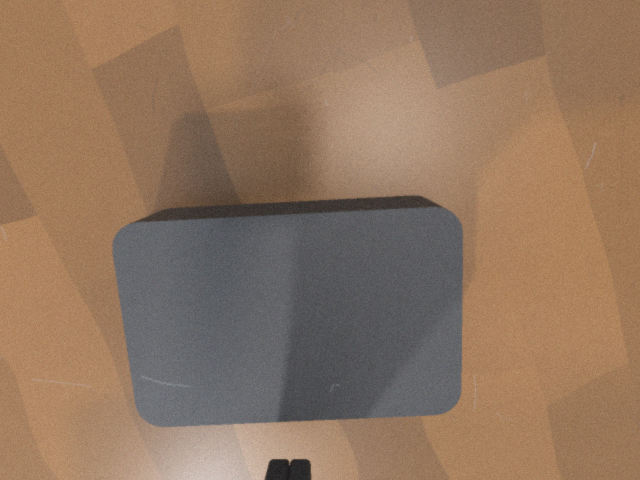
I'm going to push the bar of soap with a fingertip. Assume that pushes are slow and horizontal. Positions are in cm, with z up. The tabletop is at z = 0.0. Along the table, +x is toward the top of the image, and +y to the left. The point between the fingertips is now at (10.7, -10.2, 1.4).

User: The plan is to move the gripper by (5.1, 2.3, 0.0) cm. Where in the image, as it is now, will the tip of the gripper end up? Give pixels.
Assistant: (199, 304)

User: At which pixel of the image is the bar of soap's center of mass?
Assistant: (295, 305)

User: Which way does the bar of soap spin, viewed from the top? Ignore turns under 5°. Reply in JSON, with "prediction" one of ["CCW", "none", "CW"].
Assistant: {"prediction": "CW"}
